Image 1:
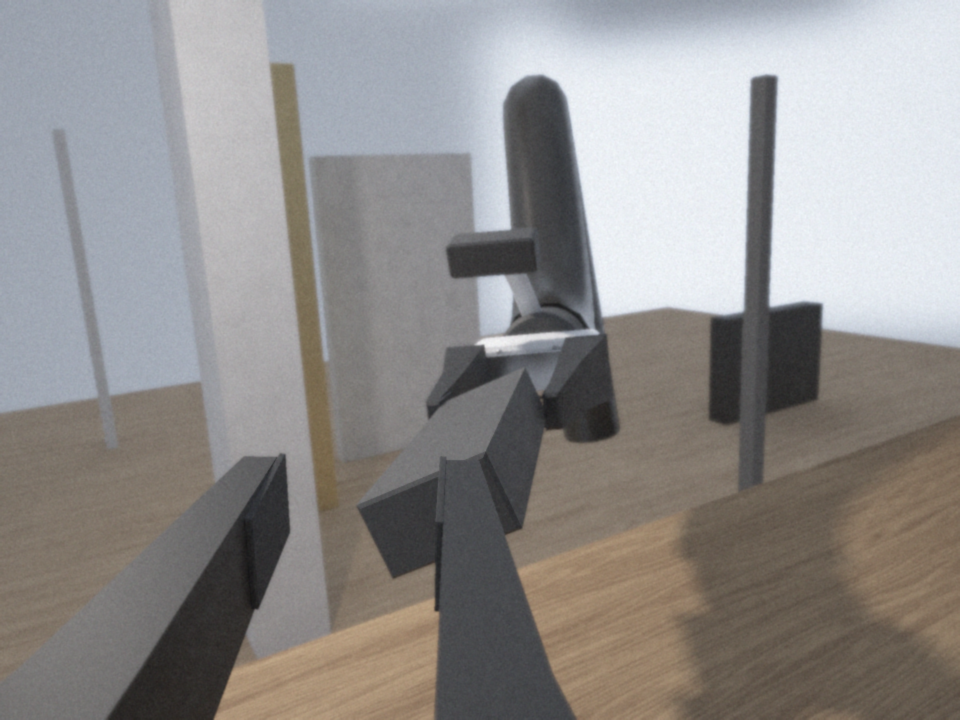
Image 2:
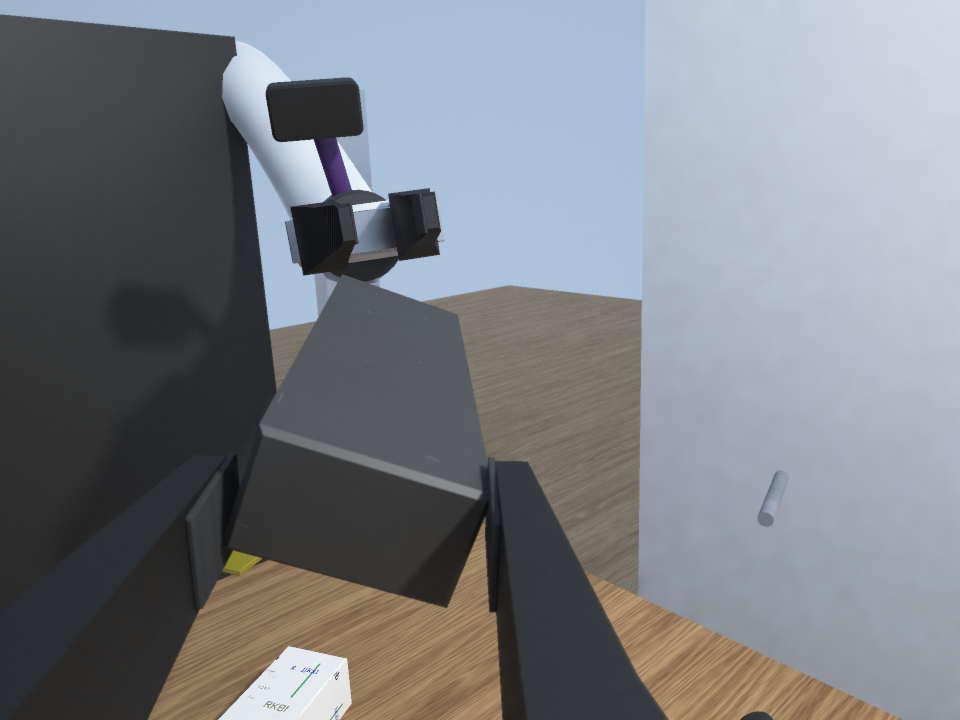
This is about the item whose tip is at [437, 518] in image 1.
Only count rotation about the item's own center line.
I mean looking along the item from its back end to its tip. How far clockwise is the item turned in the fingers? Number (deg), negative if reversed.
+18.8

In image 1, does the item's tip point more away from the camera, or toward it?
toward
